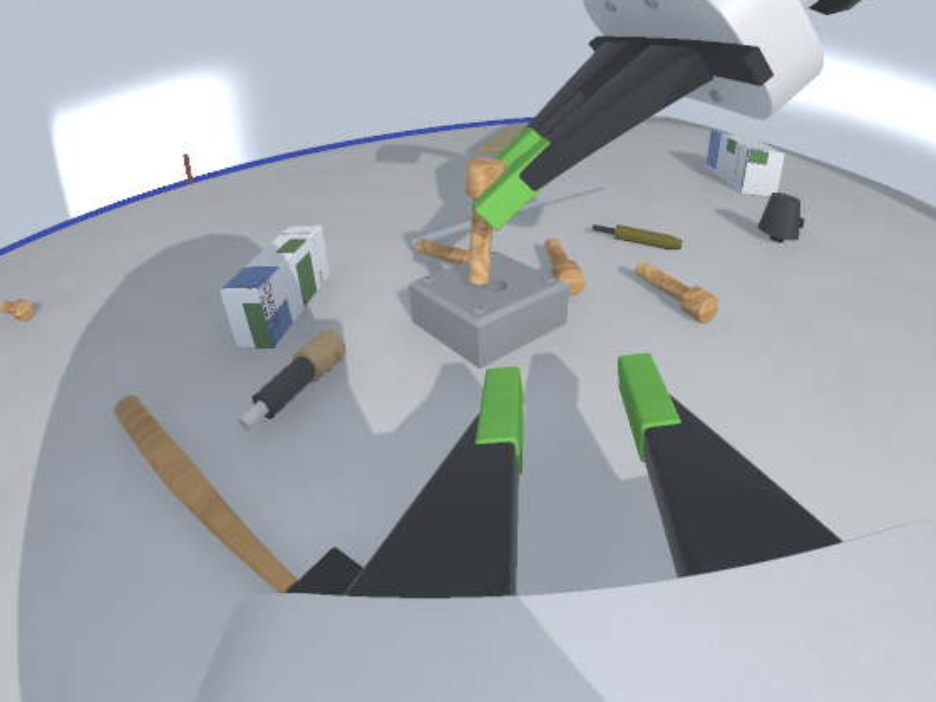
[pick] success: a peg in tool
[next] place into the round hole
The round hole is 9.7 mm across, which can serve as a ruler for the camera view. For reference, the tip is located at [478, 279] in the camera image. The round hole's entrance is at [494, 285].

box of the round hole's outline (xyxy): [481, 279, 507, 291]
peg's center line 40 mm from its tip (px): [486, 172]
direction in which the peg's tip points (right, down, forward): [-0.11, 0.83, 0.55]
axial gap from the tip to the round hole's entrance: 3.2 mm
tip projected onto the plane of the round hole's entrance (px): [478, 287]
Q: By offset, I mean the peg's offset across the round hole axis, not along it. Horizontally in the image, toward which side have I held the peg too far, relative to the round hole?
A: The left.
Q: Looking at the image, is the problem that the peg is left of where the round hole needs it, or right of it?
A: It's left of it.
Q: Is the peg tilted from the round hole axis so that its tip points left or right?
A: left
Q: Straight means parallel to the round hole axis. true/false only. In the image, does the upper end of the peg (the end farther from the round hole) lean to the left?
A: false
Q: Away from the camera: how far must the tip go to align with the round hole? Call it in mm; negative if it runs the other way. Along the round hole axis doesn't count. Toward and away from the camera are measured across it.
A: 1.4
